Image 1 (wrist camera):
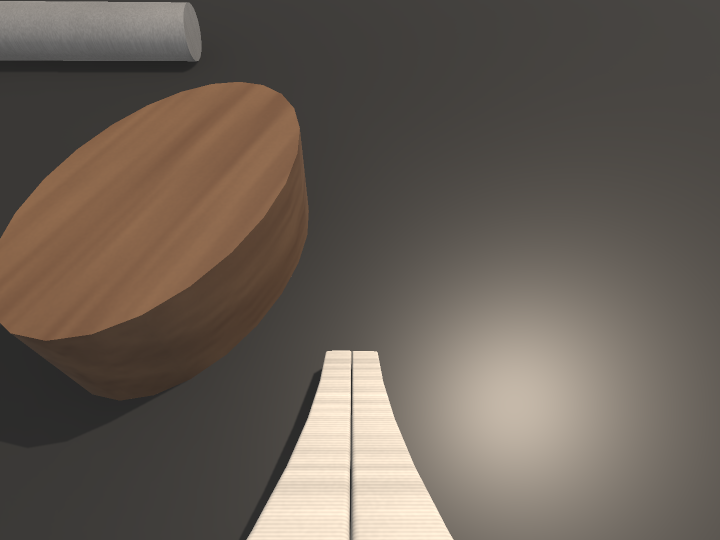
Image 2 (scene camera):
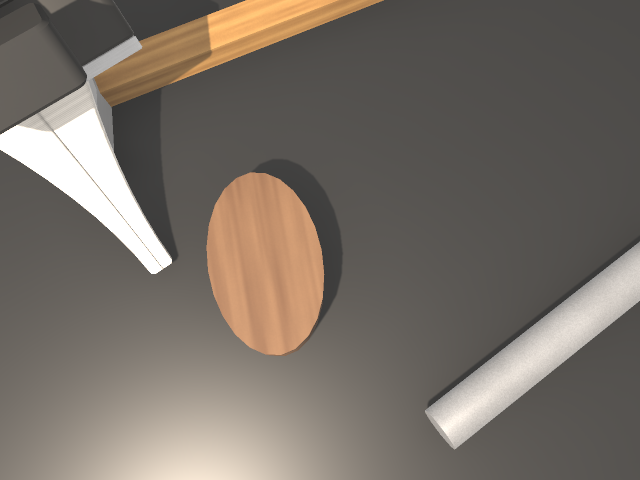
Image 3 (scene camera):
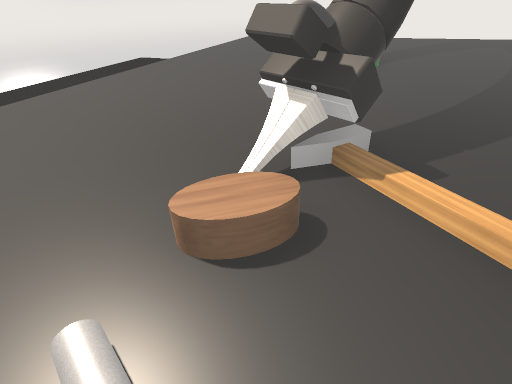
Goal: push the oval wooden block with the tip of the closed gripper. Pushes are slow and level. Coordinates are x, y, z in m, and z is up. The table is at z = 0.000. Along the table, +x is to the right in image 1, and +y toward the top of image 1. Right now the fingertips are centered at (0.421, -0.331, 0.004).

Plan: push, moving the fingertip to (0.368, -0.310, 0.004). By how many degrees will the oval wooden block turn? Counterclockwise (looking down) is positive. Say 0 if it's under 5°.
-33

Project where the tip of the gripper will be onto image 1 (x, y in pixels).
(157, 285)

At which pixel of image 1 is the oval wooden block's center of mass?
(185, 225)

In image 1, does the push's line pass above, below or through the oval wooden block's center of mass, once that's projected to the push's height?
Below it

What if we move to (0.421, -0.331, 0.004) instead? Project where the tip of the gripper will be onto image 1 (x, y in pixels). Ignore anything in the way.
(352, 359)
